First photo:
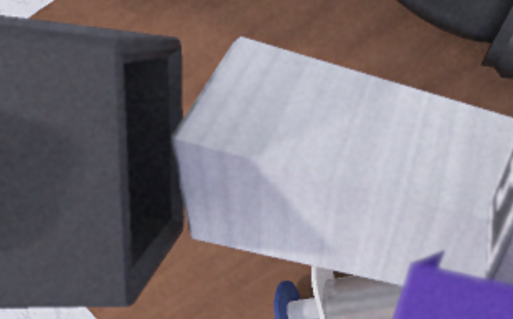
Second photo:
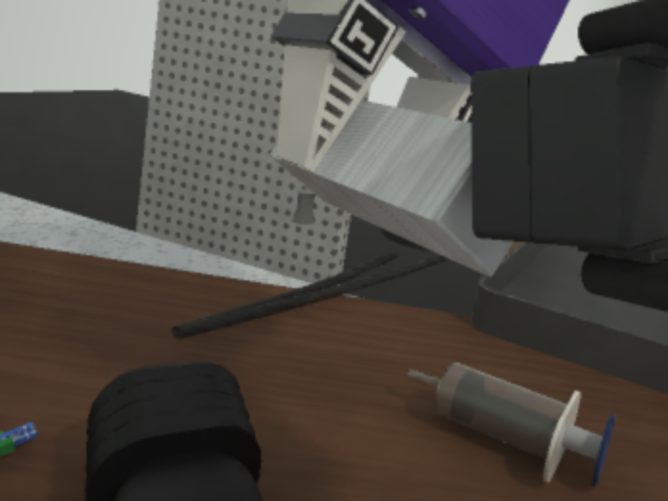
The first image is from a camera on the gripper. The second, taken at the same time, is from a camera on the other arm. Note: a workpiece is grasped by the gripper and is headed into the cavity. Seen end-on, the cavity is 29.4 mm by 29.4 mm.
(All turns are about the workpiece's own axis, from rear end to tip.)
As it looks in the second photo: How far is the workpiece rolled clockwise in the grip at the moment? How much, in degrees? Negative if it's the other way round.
11
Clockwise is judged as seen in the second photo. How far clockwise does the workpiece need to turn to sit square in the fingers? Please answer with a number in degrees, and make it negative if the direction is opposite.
-11
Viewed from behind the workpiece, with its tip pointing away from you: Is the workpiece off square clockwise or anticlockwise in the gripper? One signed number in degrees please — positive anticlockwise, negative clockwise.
11
